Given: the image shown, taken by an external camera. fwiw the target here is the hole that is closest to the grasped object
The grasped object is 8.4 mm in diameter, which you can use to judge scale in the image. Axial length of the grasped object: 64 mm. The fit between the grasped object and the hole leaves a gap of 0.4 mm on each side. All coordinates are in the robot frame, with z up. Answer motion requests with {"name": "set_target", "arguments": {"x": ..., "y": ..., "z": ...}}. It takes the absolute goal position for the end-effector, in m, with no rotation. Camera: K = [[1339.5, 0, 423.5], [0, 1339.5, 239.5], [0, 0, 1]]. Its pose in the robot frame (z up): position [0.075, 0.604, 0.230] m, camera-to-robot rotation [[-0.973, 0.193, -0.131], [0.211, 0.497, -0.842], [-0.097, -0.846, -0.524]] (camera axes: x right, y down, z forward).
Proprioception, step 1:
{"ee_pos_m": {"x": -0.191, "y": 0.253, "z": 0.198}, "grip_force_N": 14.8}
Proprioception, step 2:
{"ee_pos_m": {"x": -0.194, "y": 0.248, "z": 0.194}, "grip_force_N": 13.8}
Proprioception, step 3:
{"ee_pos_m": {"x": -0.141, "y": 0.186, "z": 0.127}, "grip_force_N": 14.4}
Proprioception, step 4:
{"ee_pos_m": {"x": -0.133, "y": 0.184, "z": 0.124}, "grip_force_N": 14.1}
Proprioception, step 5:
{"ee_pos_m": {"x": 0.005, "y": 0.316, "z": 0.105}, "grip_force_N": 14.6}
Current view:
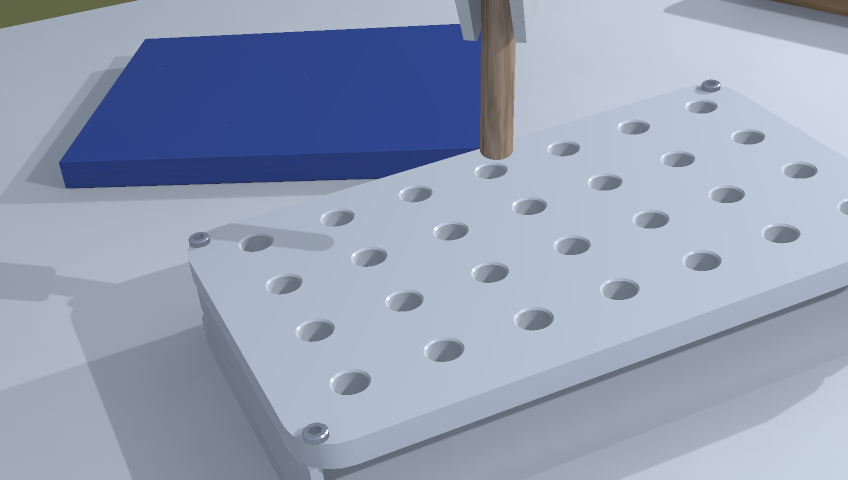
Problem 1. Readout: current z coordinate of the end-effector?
0.105
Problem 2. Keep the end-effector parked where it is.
{"name": "set_target", "arguments": {"x": 0.005, "y": 0.316, "z": 0.105}}
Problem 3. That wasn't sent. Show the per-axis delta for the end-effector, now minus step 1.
{"x": 0.196, "y": 0.063, "z": -0.093}
